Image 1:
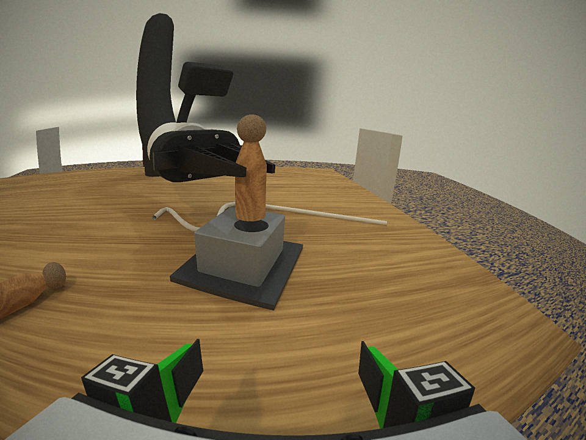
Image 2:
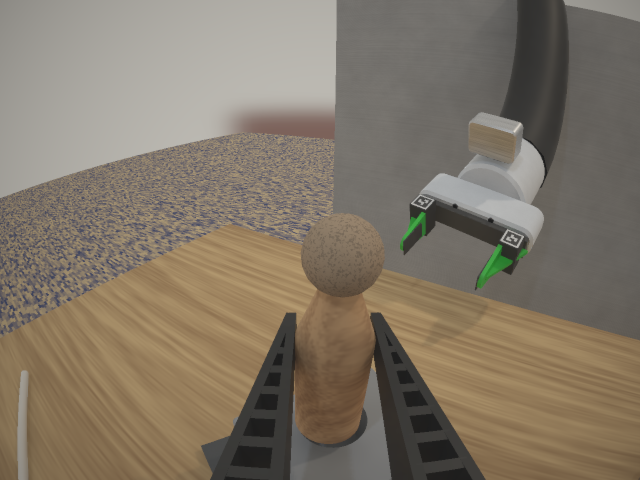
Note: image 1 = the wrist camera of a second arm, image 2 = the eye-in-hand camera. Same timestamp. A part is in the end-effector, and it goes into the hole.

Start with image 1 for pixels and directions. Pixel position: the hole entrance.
(251, 224)
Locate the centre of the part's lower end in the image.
(250, 215)
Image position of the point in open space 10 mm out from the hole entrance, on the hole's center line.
(251, 214)
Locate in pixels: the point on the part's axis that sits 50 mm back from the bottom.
(250, 161)
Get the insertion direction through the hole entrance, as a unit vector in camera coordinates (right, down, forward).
[-0.08, 0.93, 0.37]
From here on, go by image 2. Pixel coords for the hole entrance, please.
(332, 418)
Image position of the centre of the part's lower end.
(327, 418)
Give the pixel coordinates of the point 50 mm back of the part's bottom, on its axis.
(336, 328)
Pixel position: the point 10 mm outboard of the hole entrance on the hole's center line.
(332, 405)
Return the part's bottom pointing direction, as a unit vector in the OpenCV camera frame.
[-0.05, 0.91, 0.42]
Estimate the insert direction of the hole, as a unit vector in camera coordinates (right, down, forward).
[-0.01, 0.91, 0.42]
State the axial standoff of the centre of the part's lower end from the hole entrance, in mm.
6.8 mm
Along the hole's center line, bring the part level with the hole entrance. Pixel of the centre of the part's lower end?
(327, 427)
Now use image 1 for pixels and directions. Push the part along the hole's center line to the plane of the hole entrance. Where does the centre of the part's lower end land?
(250, 222)
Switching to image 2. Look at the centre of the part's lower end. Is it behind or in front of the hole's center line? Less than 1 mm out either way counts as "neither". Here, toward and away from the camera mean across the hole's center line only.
In front
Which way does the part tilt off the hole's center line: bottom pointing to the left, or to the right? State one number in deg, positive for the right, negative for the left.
-2
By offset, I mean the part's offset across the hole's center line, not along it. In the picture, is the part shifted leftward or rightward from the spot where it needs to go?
It's shifted leftward.
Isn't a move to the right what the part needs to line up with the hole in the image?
Yes
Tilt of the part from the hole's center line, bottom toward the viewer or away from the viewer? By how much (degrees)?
0°
